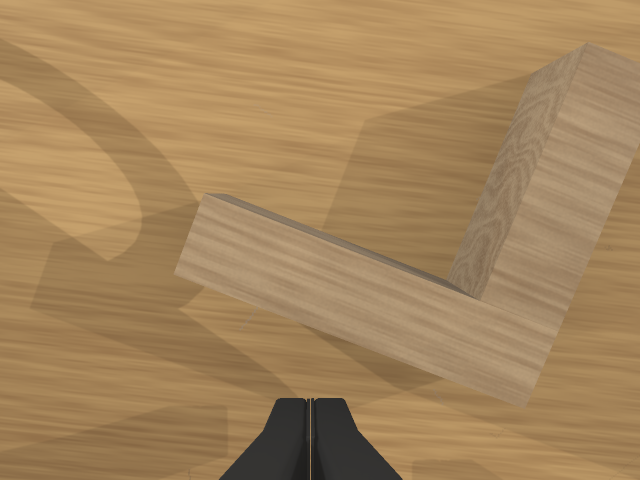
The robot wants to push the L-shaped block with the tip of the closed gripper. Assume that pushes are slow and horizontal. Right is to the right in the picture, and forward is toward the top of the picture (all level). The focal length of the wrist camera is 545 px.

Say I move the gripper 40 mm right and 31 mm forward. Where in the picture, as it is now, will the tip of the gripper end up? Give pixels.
[457, 318]

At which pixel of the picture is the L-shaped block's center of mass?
[437, 249]

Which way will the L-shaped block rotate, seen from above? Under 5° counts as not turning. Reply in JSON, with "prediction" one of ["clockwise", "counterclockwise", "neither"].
{"prediction": "counterclockwise"}

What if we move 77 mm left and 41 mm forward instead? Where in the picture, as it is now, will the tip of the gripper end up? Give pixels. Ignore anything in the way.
[23, 280]

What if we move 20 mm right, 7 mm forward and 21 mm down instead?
[375, 376]

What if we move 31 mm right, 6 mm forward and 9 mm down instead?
[414, 392]

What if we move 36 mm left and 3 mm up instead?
[176, 432]

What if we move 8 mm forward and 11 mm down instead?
[310, 384]

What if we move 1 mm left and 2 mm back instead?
[306, 434]
